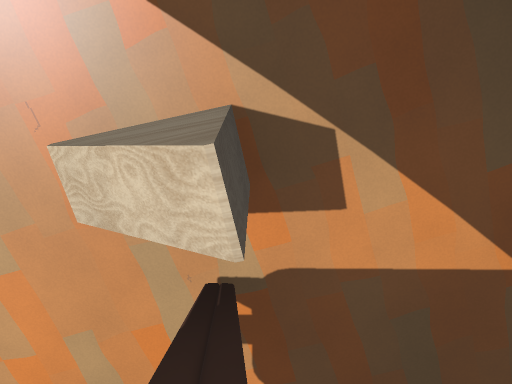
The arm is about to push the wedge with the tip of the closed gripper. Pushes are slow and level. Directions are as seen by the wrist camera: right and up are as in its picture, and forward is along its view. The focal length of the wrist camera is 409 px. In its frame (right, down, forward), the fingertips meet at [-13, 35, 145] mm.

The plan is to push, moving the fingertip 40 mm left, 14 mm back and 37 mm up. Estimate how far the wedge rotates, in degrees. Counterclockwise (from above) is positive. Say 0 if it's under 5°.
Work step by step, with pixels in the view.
The push goes from [219, 289] to [90, 183].
In the view, it goes mostly left.
The center of mass is at [166, 175]. Projected to the push's height, it's at [175, 163].
The push's line passes below the center of mass.
Pushing left, below the center of mass, turns it clockwise.
Answer: -27
